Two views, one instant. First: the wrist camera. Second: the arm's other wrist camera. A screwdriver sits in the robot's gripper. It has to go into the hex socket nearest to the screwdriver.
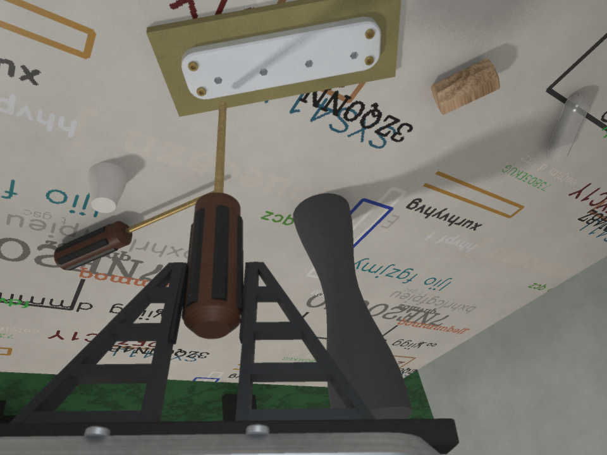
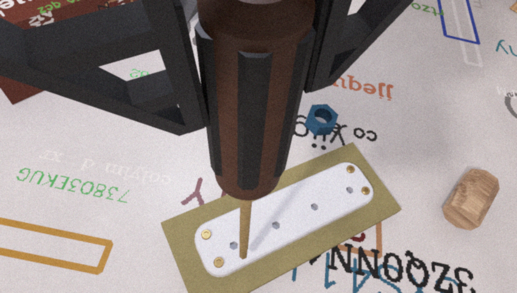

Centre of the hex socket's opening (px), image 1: x=218, y=80
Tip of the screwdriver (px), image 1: x=223, y=103
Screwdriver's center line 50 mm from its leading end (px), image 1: x=219, y=174
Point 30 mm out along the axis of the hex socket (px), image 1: x=221, y=120
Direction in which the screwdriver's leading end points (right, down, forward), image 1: [-0.10, -0.73, 0.68]
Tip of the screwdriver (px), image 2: x=243, y=255
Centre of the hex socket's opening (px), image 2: x=233, y=245
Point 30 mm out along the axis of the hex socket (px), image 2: x=240, y=221
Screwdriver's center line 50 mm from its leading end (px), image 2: x=245, y=203
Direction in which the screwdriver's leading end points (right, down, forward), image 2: [-0.05, 0.56, 0.83]
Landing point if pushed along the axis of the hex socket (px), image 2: x=241, y=260
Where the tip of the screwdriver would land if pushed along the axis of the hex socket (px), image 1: x=222, y=93
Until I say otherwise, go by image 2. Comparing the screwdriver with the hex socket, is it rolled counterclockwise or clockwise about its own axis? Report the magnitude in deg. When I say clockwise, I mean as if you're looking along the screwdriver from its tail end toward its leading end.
Unclear from this view: probably between 12 degrees clockwise and 18 degrees counterclockwise. A closer look or another angle would help.
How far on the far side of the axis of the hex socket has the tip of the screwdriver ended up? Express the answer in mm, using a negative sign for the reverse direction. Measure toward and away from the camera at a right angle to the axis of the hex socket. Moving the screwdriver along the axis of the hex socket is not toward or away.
-4.9
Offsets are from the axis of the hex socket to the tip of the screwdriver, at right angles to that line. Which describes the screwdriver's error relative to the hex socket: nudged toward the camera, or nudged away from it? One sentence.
It's nudged toward the camera.
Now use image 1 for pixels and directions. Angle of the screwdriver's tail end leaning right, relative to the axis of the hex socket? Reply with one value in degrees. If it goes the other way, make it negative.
-4
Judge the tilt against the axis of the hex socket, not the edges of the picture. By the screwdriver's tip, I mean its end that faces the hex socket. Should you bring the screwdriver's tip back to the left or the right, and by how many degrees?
The left, 4°
